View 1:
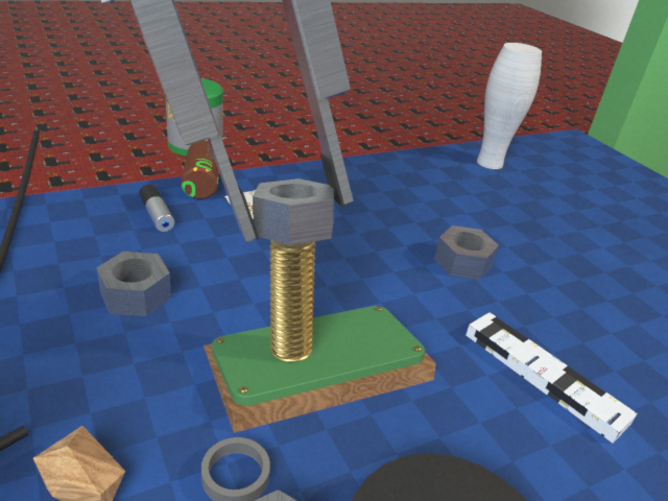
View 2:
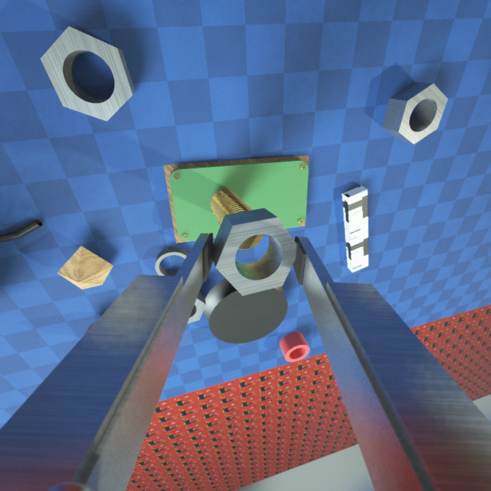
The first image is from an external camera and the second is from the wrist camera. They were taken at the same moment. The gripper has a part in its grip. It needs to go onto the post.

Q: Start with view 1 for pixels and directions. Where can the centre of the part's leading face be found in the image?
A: (294, 229)

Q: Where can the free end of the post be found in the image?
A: (292, 239)

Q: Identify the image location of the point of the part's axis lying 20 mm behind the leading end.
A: (294, 191)

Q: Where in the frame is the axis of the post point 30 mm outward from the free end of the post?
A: (293, 184)

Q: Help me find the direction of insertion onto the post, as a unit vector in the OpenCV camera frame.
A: [-0.04, 0.90, 0.43]

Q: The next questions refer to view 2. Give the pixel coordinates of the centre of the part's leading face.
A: (248, 243)

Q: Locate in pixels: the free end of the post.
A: (245, 232)

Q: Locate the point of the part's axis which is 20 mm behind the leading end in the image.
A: (259, 257)

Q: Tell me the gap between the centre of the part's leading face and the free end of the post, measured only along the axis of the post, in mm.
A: 7.7 mm

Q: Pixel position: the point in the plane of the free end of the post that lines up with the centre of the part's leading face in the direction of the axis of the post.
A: (245, 238)

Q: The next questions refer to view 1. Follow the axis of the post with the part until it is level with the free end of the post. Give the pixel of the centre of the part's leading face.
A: (294, 243)

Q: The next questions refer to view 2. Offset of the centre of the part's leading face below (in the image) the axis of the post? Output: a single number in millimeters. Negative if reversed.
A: 4.3

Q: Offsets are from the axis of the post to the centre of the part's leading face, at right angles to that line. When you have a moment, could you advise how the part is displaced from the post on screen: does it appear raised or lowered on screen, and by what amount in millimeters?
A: Lowered, 4.3 mm

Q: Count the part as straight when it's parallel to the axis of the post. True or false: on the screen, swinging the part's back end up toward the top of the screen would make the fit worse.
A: True

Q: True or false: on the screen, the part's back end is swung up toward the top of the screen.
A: True
